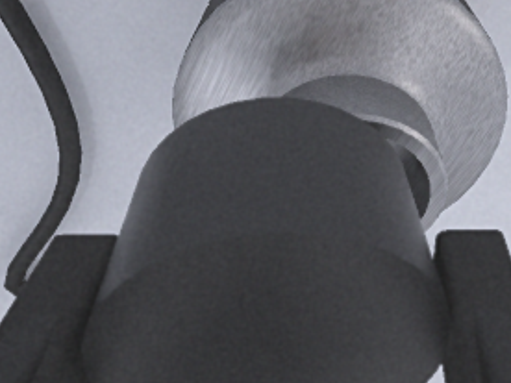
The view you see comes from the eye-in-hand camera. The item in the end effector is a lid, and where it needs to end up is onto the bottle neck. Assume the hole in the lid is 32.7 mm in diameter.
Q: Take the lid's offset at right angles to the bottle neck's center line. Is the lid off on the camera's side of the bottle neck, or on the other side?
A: the camera's side
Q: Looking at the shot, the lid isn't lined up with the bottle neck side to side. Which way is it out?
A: Left
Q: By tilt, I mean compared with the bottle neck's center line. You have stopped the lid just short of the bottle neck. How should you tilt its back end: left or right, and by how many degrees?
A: Left, 4°
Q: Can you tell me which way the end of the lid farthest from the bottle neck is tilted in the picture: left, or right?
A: Right
